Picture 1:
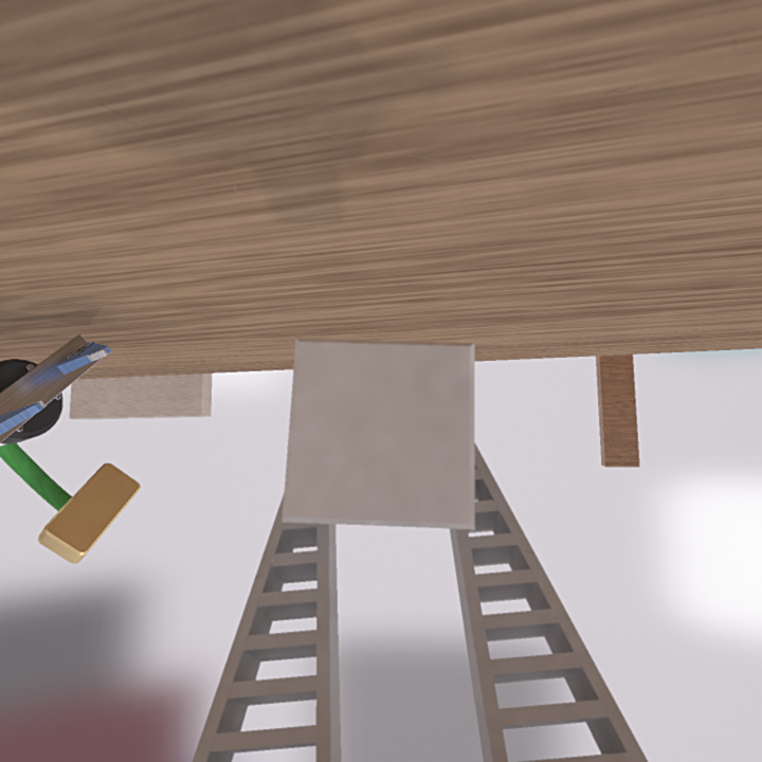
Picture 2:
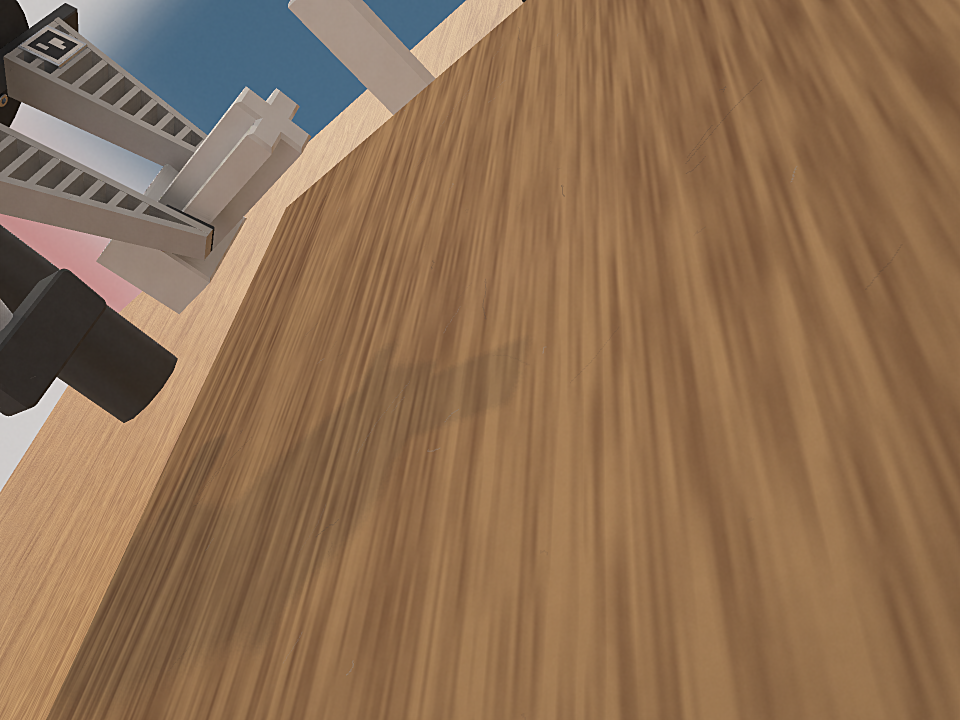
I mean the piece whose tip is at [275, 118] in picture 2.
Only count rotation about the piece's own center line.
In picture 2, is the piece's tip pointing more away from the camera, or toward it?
toward

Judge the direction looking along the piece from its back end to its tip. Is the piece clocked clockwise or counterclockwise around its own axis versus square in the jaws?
clockwise

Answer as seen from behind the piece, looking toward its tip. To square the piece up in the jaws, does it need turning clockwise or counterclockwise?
counterclockwise

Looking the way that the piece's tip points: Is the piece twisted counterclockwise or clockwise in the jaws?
clockwise
